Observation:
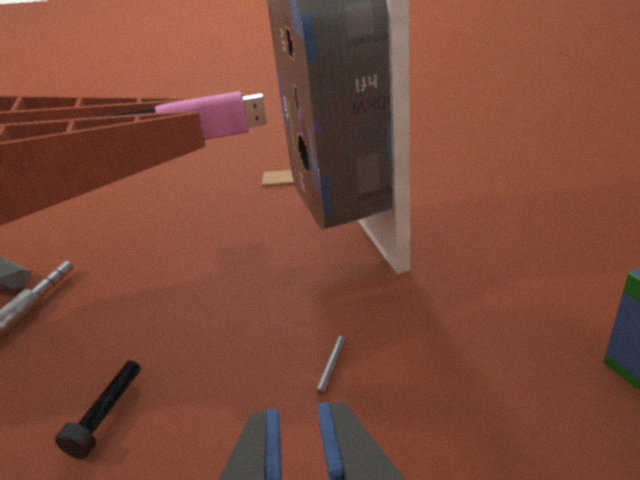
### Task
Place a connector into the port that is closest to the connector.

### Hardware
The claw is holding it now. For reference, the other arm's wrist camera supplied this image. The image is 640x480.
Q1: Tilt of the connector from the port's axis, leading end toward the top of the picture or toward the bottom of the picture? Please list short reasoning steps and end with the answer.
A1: Leading end at (264, 108)
20 mm back along its center line: (221, 116)
If it were straight, that would be at (222, 118)
The difference has a component of 2.2 px toward the top of the picture
At about 2.27 px/mm, that's 2.2 / 2.27 = 1.0 mm
Its rear end leans asin(1.0 / 20) = 3° that way, so its leading end points toward the bottom of the picture
Answer: Down
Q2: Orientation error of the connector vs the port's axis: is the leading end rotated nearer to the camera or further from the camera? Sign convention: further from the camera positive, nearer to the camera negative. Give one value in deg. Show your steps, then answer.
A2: If it were straight, the connector would be seen about 80° from end-on
It's seen about 86° from end-on
Its rear end leans 86 - 80 = 6° further from the camera, so its leading end points nearer to the camera
Answer: -6
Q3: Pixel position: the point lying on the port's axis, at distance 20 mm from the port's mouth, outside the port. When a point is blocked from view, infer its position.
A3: (255, 110)
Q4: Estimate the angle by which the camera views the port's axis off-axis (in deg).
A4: 77°
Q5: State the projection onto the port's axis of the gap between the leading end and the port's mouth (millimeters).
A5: 15.7 mm
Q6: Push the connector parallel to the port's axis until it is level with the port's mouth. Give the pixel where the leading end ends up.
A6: (296, 101)
